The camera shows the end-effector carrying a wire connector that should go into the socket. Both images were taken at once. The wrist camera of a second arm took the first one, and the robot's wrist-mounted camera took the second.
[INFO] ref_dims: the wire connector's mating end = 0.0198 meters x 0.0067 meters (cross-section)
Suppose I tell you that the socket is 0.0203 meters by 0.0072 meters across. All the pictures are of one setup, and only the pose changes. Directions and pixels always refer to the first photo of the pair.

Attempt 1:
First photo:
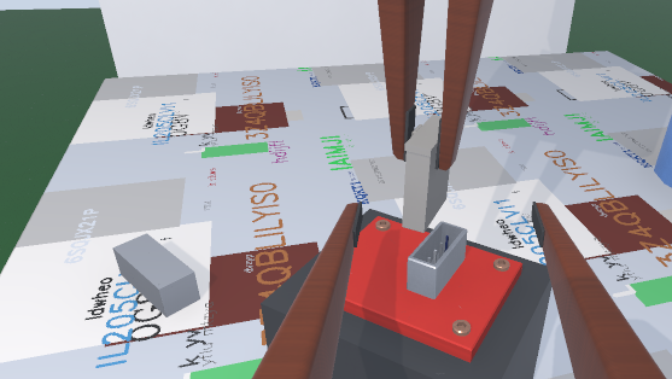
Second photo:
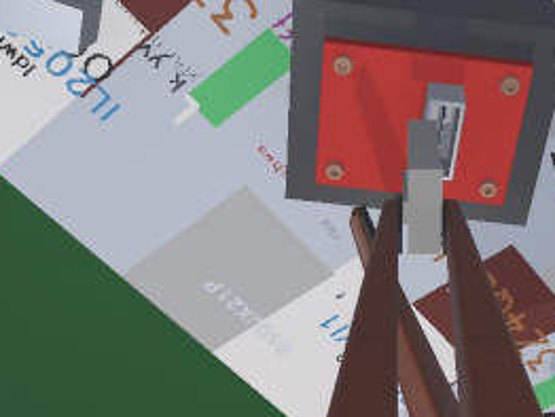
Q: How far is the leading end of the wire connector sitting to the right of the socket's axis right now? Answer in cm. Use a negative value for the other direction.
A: -0.46
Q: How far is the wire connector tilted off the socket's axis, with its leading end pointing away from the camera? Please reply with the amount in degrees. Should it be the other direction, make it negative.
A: 1
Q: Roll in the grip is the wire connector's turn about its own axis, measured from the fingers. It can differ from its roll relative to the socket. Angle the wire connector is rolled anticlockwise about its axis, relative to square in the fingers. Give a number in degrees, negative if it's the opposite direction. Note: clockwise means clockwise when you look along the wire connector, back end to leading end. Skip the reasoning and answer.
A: 0
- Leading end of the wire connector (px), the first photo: x=425, y=213

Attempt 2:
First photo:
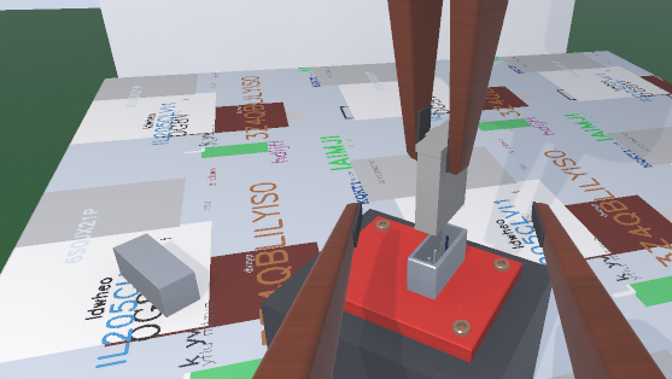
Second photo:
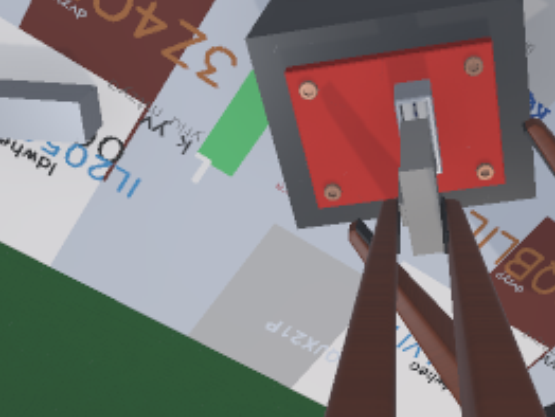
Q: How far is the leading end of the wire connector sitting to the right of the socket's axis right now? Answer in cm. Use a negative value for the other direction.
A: 0.00
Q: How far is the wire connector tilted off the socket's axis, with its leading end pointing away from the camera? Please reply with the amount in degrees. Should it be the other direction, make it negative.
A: 0
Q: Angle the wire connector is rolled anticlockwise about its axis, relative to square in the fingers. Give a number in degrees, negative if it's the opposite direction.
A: 9
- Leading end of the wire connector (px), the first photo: x=440, y=216

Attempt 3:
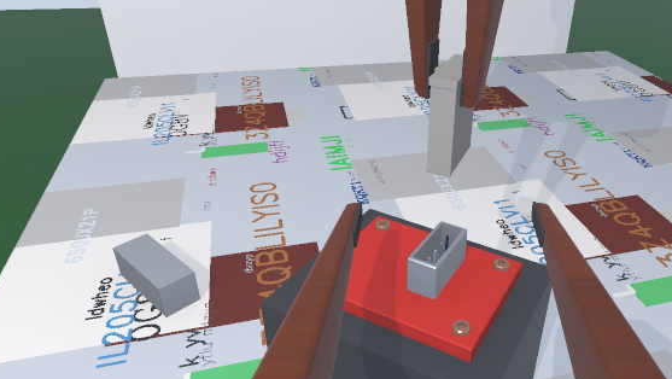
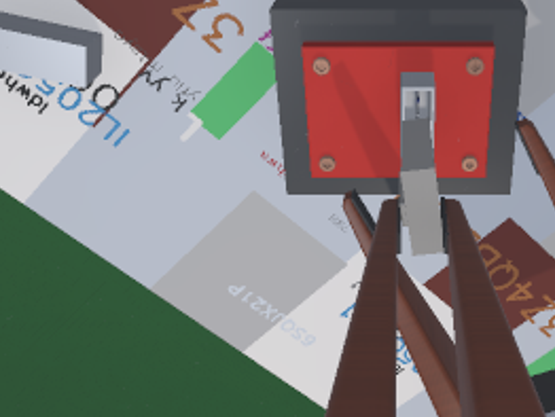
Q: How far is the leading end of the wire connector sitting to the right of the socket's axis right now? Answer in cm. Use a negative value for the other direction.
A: 0.14
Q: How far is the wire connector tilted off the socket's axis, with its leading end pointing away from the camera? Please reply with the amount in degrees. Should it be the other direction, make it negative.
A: 0
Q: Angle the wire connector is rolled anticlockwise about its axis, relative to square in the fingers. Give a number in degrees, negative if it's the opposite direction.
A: 7
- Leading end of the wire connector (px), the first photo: x=449, y=159

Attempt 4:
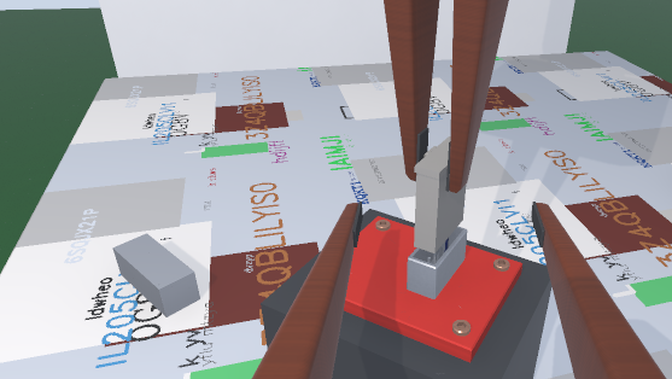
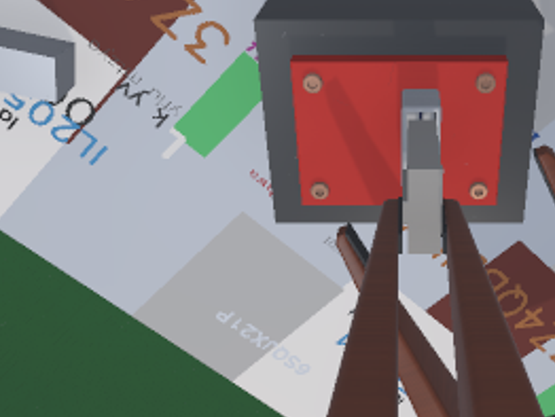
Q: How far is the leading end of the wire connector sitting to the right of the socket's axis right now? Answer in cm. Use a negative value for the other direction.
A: 0.00
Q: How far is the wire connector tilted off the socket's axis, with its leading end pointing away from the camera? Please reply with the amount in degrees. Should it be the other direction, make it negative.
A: 0
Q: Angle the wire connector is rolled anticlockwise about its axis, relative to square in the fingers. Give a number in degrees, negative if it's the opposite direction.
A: 0
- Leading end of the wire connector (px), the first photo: x=439, y=233

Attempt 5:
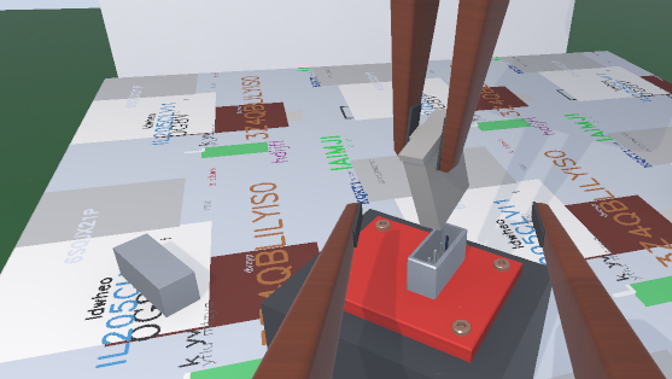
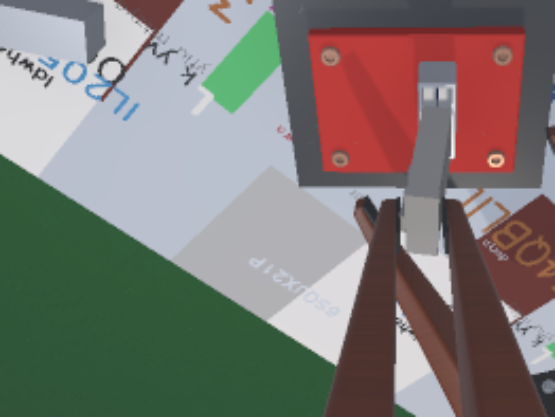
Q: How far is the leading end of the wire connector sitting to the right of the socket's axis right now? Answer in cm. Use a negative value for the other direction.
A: 0.13
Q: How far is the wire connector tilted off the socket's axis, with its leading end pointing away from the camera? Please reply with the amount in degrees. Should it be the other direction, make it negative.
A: 11
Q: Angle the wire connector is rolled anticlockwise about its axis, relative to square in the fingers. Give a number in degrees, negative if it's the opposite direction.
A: 2
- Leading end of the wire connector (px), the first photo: x=445, y=205
